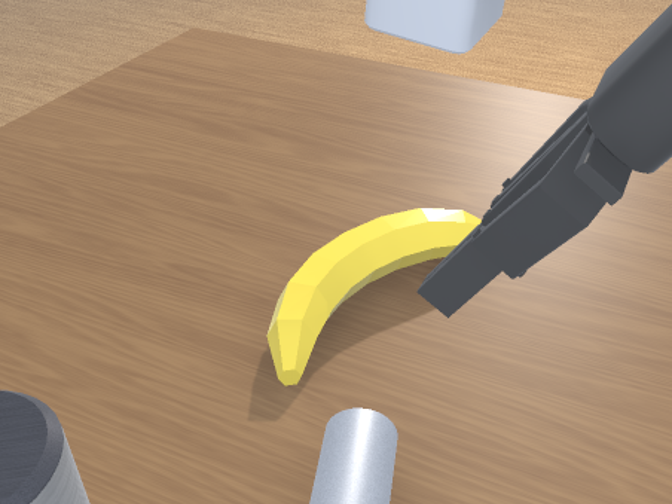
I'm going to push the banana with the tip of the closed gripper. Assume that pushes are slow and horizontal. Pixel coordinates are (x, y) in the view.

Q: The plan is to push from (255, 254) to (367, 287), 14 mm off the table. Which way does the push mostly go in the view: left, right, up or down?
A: right

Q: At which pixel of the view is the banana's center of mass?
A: (367, 267)

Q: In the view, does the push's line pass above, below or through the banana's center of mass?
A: Below it

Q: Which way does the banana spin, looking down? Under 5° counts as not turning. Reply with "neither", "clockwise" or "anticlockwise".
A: anticlockwise
